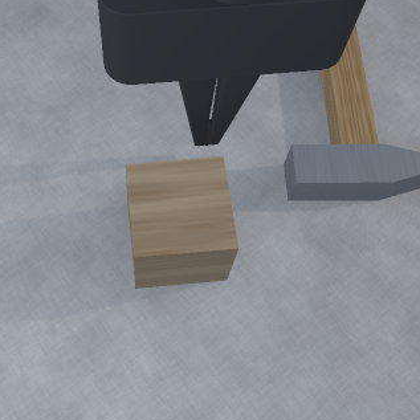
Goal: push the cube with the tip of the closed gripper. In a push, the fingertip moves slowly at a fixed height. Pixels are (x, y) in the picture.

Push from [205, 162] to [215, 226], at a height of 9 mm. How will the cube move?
It slides, and turns clockwise by about 20° (seen from above).
